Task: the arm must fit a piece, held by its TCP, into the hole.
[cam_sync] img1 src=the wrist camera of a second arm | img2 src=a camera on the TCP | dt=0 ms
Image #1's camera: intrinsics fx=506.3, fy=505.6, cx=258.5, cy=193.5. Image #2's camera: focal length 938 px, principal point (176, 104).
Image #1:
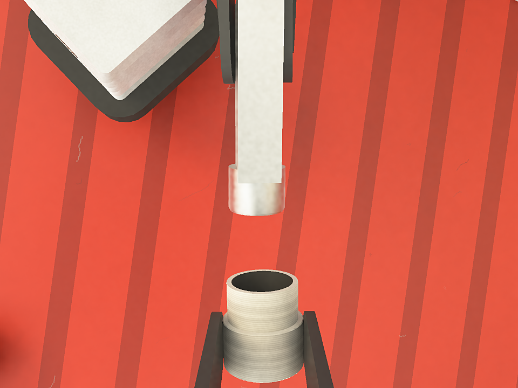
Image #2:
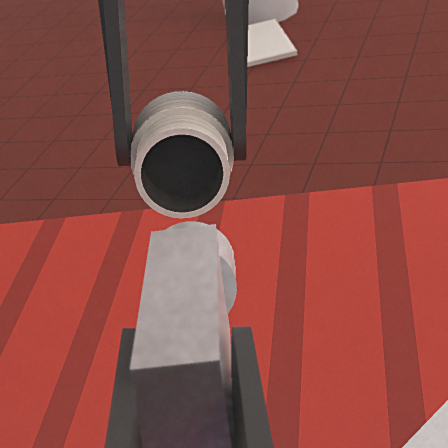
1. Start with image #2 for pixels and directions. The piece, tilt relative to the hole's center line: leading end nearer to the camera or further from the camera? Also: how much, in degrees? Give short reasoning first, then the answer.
Leading end at (191, 260)
50 mm back along its center line: (186, 404)
If it were straight, that would be at (196, 414)
The difference has a component of 10.3 px nearer to the camera
At about 6.33 px/mm, that's 10.3 / 6.33 = 1.6 mm
Its tail end leans asin(1.6 / 50) = 2° that way, so its leading end points further from the camera
=> further, 2 degrees
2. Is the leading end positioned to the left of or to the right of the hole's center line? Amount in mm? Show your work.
Leading end at (191, 260), hole at (182, 173)
Gap along the axis ≈ 17.8 mm
Pushed straight in, it lands at (190, 223)
Its miss has a component of 7.5 px to the right
Scale that way ≈ 4.83 px/mm
Offset = 7.5 / 4.83 = 1.6 mm
=> right, 1.6 mm
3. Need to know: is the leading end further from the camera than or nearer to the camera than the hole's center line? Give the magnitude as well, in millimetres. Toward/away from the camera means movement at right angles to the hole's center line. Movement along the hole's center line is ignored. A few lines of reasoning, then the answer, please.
Image #2: leading end at (191, 260), hole at (182, 173)
Image #1: leading end at (256, 209), hole at (262, 280)
Let g be the gap along the axis, d the offset away from image #2's camera, and s the offset to the right in image #2
s ≈ 1.5 mm
In image #2 it looks 16.4 mm out along the axis: 0.34 g + 0.94 d - 0.01 s = 16.4
In image #1 it looks 20.5 mm out along the axis: 0.94 g + 0.34 d + 0.01 s = 20.5
Solving: g = 17.8 mm, d = 11.0 mm
=> further, 11.0 mm
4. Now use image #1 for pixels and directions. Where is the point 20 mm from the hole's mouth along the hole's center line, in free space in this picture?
(260, 209)
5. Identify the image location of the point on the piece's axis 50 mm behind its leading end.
(257, 29)
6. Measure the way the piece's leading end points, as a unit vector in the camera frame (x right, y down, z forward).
[-0.01, 0.98, 0.21]
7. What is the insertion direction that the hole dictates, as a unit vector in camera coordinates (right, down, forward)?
[0.02, 0.98, 0.17]
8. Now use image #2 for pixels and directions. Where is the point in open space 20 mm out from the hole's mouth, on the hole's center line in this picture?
(182, 210)
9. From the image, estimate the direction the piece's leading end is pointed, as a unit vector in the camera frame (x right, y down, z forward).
[0.03, -0.24, 0.97]
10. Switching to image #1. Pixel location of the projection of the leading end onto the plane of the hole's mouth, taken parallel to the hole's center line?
(258, 268)
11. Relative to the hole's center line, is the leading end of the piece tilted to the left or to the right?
left
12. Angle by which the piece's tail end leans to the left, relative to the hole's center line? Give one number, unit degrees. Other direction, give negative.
-2
